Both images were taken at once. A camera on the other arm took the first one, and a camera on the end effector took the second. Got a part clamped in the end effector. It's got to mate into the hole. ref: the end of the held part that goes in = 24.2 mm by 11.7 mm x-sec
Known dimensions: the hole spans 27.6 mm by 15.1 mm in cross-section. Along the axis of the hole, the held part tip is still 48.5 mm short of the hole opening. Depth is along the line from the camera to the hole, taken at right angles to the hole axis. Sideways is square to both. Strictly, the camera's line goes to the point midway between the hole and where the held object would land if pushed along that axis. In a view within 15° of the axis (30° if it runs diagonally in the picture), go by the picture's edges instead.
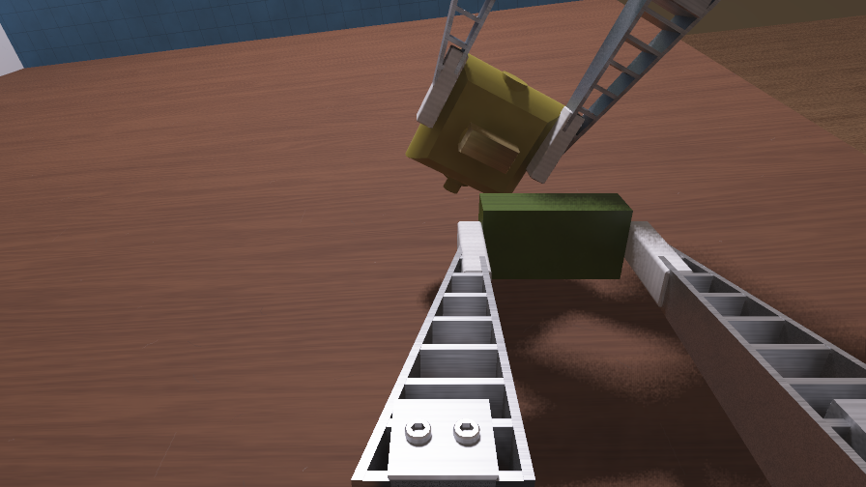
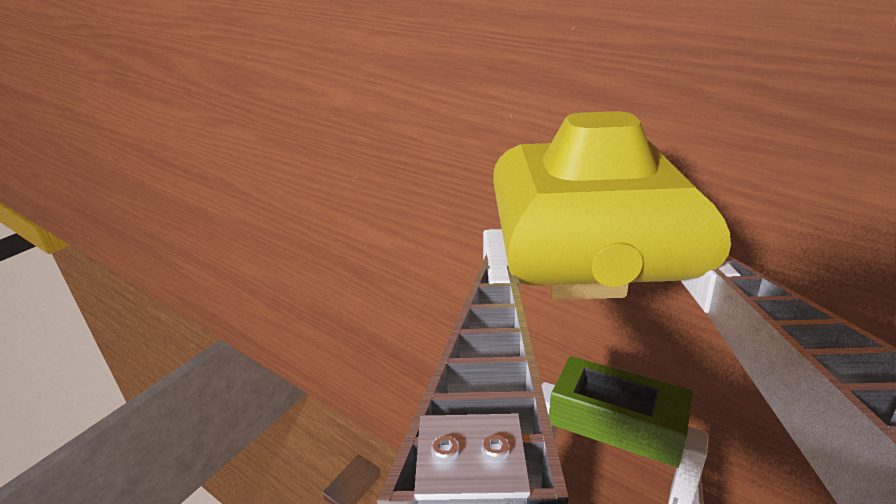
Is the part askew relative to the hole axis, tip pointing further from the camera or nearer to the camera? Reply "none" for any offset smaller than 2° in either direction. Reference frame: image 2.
further
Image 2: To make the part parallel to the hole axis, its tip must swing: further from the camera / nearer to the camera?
nearer
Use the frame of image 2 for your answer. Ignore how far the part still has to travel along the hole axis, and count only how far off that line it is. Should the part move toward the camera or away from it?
away
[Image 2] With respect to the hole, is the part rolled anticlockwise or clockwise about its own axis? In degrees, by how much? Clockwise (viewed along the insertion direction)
27° anticlockwise
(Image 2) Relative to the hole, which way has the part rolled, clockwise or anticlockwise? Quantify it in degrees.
27° anticlockwise
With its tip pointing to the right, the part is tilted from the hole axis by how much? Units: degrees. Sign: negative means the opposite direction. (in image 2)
0
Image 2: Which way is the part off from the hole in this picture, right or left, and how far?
Left, 15 mm
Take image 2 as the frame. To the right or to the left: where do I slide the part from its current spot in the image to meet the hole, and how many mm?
To the right, 15 mm
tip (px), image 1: x=489, y=152
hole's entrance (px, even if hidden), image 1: x=539, y=224
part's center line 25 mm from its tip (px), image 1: x=484, y=134
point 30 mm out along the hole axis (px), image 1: x=525, y=193
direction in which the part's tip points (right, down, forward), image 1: [0.00, 0.51, -0.86]
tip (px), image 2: x=585, y=289
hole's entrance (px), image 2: x=616, y=390
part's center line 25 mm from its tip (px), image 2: x=591, y=223
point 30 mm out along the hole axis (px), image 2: x=626, y=326
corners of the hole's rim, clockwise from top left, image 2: x=585, y=368, x=656, y=389, x=650, y=415, x=575, y=391
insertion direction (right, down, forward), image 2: [0.02, 0.89, 0.45]
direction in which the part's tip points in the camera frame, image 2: [0.04, 0.86, 0.50]
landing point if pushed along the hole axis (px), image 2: x=572, y=399
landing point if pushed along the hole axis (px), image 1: x=503, y=192
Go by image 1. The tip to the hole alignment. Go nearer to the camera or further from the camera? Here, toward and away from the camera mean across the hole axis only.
further
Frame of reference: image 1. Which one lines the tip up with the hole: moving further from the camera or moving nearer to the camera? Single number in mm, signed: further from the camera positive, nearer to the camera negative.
17
